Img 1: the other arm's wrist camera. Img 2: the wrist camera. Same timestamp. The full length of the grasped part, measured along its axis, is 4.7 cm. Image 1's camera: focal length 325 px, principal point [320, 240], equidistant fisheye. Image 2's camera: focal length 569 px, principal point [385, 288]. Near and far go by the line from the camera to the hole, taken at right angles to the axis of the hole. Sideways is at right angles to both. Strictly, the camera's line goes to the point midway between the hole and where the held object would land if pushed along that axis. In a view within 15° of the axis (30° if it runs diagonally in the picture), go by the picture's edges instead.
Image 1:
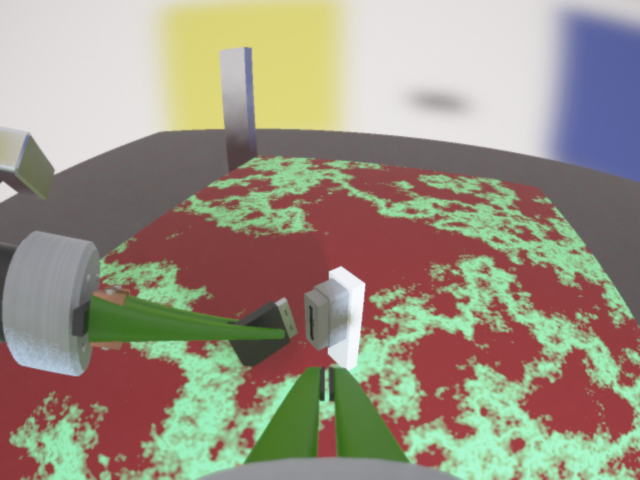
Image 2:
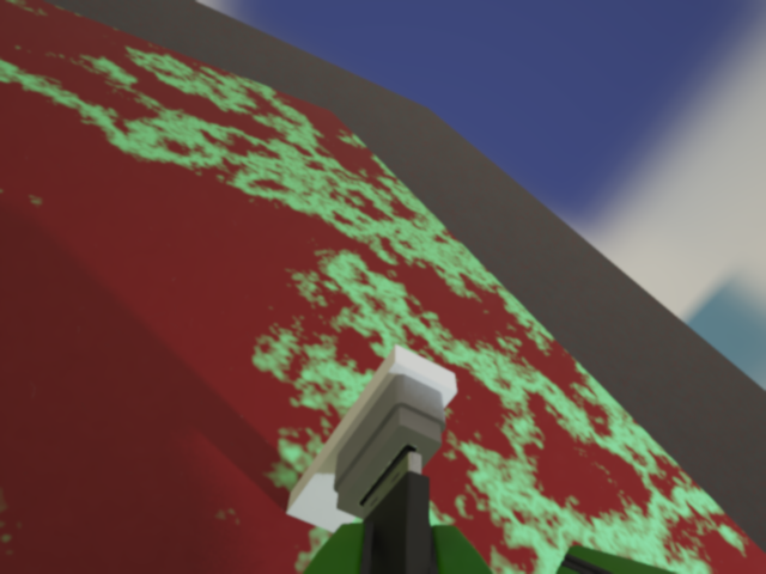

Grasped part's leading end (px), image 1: [291, 315]
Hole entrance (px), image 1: [311, 323]
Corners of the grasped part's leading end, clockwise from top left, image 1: [283, 296], [287, 299], [298, 333], [294, 330]
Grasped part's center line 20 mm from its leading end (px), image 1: [267, 331]
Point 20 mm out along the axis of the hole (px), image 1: [288, 335]
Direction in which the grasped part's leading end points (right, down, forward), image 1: [0.77, -0.45, 0.46]
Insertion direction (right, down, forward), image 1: [0.81, -0.29, 0.51]
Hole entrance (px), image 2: [386, 477]
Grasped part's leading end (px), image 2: [391, 481]
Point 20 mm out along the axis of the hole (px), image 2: [385, 524]
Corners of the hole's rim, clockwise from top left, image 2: [406, 442], [418, 448], [368, 509], [357, 504]
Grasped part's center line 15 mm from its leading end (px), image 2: [389, 525]
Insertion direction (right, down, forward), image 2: [0.02, -0.47, 0.88]
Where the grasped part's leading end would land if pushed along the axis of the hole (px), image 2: [391, 450]
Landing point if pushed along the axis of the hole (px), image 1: [307, 308]
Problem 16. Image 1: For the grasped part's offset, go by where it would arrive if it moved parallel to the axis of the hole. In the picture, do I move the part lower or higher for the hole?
Move it lower in the picture.
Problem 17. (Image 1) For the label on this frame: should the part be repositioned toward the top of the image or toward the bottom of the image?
Bottom
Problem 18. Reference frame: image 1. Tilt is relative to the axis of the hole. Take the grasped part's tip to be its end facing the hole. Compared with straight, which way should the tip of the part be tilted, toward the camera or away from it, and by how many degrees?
Away from the camera, 5°
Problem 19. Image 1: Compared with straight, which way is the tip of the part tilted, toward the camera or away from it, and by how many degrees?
Toward the camera, 5°
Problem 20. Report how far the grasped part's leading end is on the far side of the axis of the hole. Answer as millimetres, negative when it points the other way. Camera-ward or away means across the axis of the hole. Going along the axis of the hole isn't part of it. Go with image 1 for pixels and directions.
-5.4
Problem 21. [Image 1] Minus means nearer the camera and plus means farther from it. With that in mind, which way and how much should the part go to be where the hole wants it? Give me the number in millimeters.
+5.4 mm
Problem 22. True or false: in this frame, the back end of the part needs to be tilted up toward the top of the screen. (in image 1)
True
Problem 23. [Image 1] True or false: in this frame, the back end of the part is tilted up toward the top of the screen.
False
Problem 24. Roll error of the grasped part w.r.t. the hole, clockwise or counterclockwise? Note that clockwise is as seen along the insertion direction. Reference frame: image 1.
Counterclockwise
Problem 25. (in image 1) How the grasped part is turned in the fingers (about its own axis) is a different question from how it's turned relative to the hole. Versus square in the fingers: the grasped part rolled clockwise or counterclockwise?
Clockwise
